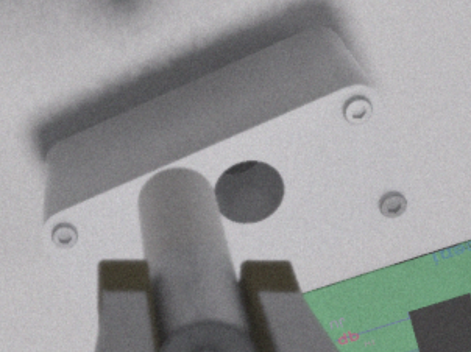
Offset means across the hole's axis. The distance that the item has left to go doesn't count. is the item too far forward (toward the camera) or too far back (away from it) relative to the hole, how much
too far forward, 20 mm

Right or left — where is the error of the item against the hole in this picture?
Left

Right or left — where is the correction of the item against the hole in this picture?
Right

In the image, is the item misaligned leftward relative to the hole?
Yes
